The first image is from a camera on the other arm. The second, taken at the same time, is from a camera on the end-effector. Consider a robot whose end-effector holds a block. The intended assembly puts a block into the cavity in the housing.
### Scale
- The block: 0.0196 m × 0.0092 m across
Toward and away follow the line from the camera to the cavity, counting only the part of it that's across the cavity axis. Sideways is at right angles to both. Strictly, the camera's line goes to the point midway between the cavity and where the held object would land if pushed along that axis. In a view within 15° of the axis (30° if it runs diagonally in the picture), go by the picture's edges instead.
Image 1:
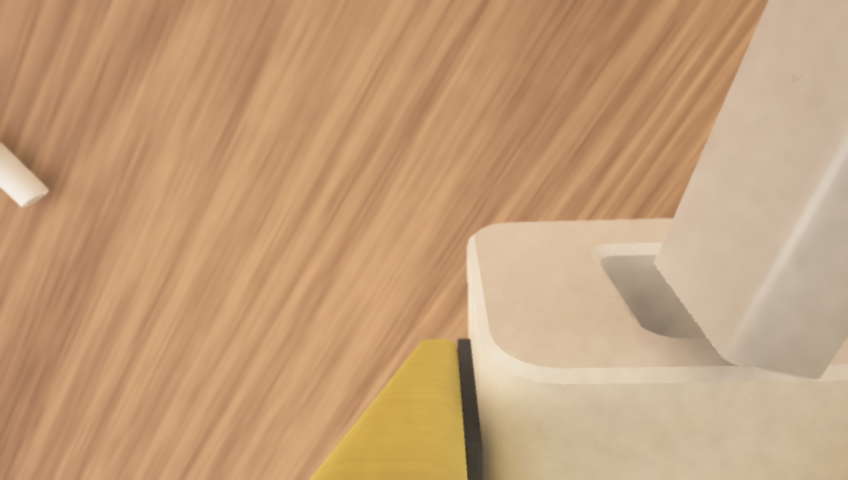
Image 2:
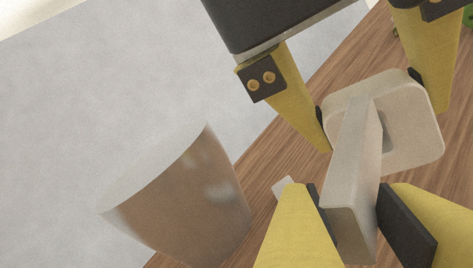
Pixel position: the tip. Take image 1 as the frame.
[722, 313]
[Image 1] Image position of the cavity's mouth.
[665, 282]
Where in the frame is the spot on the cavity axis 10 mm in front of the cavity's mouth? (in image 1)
[678, 210]
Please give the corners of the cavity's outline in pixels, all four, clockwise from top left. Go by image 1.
[595, 247], [675, 246], [762, 330], [653, 331]
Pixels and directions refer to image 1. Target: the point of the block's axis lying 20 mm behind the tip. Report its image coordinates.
[823, 124]
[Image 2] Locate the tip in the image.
[365, 114]
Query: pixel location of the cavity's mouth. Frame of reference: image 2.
[374, 136]
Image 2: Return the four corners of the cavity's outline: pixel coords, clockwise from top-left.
[352, 120], [379, 110], [396, 151], [369, 159]
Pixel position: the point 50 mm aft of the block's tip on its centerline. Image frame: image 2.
[354, 185]
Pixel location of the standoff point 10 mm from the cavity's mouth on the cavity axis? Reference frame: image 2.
[379, 146]
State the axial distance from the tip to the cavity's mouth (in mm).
3 mm
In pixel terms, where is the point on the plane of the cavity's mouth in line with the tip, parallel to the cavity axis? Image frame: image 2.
[364, 112]
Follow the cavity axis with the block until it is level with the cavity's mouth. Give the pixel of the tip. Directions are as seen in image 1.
[716, 341]
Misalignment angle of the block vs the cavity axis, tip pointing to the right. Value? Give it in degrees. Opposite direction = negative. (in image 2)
13
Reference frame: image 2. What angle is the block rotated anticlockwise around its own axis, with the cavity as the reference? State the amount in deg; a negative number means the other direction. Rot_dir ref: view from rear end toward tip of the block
-3
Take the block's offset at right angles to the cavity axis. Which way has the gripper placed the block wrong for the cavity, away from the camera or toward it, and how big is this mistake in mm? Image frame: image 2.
Toward the camera, 13 mm.
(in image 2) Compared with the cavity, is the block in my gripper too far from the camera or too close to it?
It's too close to the camera.
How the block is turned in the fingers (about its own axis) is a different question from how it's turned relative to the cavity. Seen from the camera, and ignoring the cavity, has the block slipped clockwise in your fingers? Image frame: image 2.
No
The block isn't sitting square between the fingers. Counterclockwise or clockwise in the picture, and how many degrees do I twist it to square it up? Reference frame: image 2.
Clockwise, 26°
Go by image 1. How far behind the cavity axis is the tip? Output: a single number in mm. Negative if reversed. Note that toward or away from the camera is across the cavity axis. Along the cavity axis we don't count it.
-11
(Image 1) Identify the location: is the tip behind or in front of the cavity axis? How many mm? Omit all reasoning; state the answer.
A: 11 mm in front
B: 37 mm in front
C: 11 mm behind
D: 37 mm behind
A
